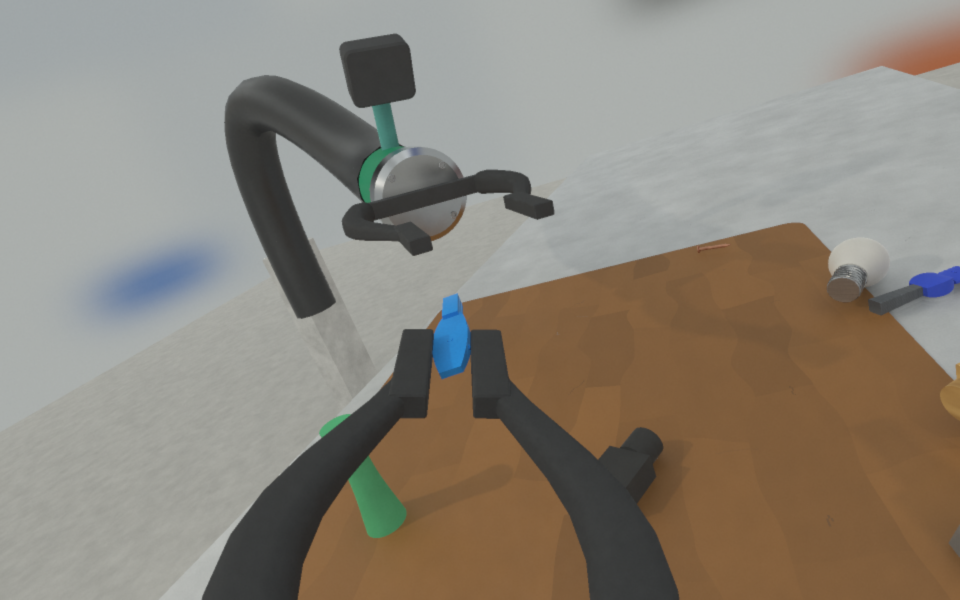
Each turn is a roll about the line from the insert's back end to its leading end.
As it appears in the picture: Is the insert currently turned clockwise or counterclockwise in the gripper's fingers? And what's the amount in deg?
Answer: 21.6 degrees counterclockwise
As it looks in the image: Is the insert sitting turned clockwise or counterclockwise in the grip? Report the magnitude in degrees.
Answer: 21.6 degrees counterclockwise
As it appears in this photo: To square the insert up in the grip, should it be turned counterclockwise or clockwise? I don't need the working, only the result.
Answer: Clockwise
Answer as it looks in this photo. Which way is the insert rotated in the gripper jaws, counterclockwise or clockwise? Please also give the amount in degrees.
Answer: 21.6 degrees counterclockwise
